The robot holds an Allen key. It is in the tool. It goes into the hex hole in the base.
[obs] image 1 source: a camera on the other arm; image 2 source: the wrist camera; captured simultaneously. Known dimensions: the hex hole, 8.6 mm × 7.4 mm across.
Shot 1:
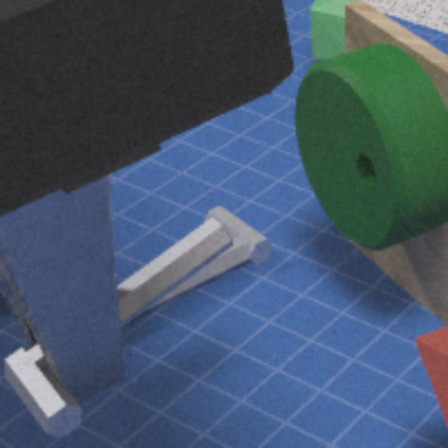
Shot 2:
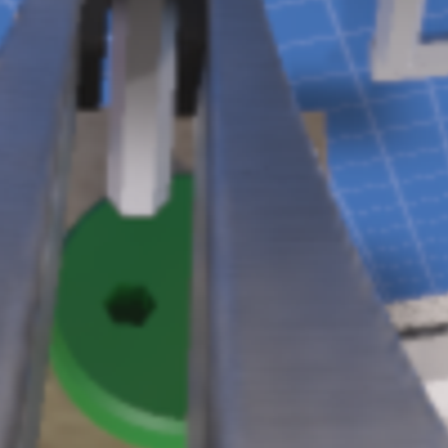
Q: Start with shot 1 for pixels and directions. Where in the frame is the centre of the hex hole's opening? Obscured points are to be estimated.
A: [366, 169]
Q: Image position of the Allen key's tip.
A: [224, 230]
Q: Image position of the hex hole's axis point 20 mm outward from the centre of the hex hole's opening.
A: [290, 197]
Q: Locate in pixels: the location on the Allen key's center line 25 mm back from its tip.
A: [126, 302]
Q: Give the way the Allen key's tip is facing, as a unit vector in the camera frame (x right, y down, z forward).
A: [0.74, -0.54, 0.40]
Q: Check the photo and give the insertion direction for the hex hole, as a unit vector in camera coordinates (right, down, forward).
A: [0.78, -0.26, 0.57]
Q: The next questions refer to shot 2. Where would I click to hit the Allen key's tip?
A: [137, 199]
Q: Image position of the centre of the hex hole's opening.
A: [129, 304]
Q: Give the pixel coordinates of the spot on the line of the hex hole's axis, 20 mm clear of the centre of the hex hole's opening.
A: [133, 258]
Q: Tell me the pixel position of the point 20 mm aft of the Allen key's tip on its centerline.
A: [142, 85]
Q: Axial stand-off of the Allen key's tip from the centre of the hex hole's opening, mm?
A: 36.4 mm
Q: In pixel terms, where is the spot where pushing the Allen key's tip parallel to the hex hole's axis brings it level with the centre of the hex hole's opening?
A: [129, 293]
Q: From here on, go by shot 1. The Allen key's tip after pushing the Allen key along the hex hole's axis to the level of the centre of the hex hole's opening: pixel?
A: [366, 177]
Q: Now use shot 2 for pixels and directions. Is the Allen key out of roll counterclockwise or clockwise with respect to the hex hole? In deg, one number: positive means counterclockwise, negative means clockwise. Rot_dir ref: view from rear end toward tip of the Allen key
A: -1
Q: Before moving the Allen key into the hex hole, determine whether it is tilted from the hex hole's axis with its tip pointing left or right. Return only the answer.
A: Right
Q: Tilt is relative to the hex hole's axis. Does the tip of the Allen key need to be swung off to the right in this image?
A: No.
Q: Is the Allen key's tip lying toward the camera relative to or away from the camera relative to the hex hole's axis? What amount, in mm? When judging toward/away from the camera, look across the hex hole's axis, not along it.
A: 2.0 mm away
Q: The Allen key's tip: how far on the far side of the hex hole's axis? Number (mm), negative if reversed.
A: 2.0
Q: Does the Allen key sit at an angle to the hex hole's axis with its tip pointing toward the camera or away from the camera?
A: Toward
